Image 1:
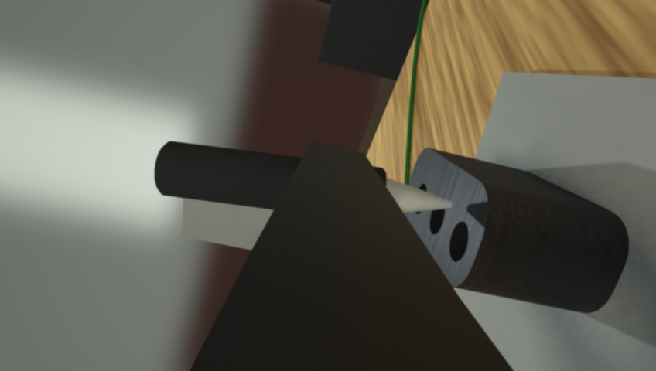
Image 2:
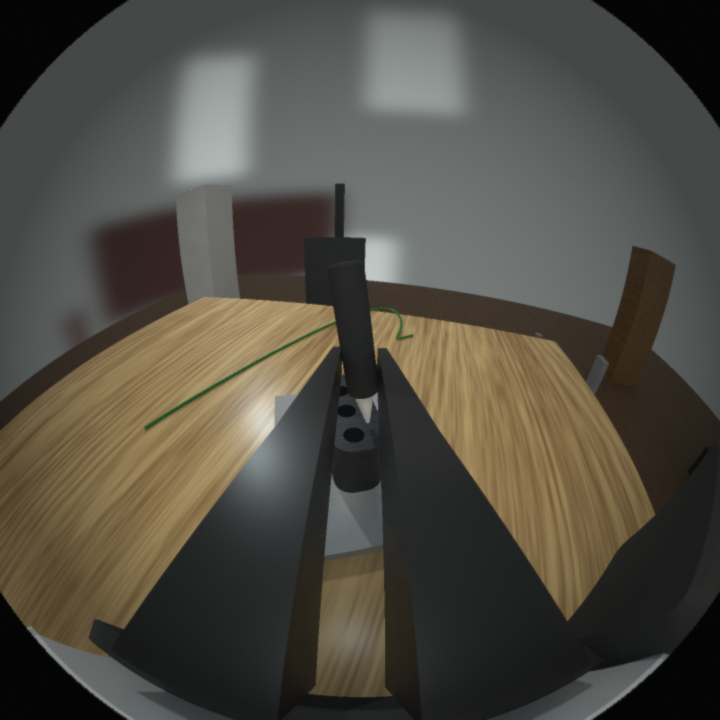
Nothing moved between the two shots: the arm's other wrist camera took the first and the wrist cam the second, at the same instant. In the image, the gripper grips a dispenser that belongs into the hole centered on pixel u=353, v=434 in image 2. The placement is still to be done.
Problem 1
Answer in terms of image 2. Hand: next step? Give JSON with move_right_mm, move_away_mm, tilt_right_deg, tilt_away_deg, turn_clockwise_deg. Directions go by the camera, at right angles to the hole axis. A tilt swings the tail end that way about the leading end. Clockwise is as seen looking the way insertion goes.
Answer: {"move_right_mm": -6.5, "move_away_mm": -6.3, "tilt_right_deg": 9, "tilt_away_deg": -5, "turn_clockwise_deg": 0}
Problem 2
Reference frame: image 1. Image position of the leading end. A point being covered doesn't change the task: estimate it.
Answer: (451, 204)
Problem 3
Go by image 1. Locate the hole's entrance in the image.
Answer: (458, 241)
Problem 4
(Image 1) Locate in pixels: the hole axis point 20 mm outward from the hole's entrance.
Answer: (383, 225)
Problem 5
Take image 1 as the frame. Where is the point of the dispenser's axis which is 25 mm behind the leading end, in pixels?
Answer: (354, 192)
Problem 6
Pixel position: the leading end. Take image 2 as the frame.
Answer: (367, 421)
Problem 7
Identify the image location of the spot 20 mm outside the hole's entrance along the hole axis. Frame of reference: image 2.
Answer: (354, 402)
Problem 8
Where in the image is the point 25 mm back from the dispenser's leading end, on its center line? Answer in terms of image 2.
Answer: (361, 377)
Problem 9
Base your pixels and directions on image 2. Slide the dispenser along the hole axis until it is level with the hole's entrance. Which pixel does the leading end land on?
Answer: (367, 426)
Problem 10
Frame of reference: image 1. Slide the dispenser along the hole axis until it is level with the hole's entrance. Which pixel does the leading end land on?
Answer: (462, 207)
